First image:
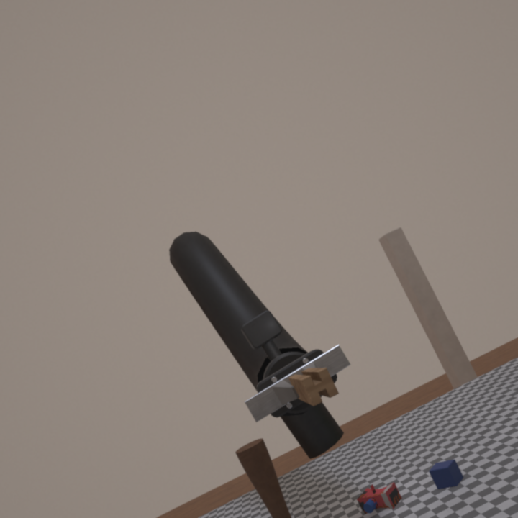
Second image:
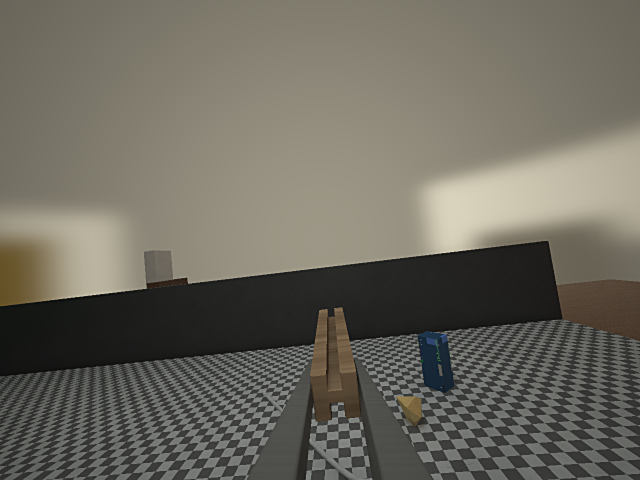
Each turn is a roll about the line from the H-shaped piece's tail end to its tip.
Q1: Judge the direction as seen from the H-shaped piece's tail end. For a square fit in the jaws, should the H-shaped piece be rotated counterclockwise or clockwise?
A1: Clockwise
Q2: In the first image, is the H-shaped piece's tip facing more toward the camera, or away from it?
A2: Toward
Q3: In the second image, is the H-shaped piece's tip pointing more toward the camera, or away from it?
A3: Away
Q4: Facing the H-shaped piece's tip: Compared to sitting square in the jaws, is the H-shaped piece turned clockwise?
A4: Yes
